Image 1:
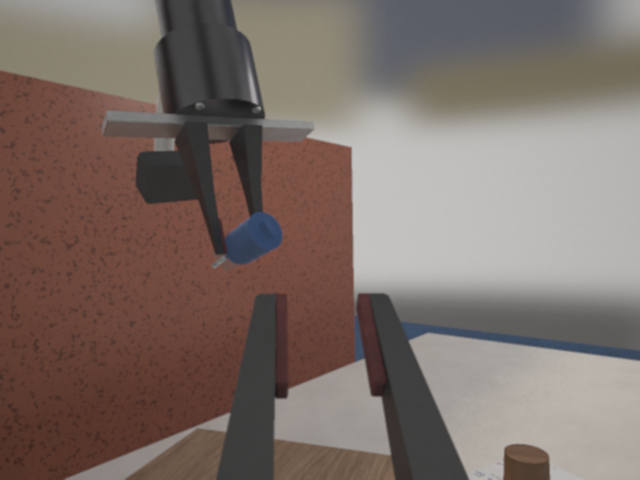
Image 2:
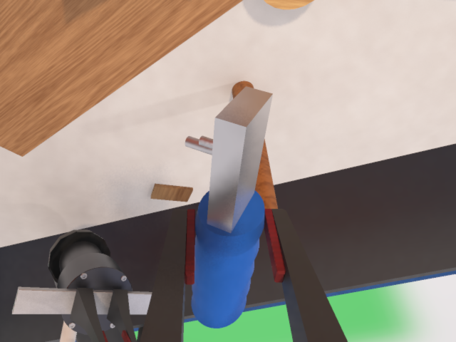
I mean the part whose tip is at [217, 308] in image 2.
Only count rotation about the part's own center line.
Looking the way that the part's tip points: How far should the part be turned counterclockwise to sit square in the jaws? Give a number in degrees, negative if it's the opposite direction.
27.4
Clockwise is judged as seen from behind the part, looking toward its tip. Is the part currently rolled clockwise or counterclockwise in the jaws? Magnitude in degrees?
clockwise, 27.4 degrees
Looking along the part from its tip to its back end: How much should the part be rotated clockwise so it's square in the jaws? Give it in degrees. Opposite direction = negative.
27.4
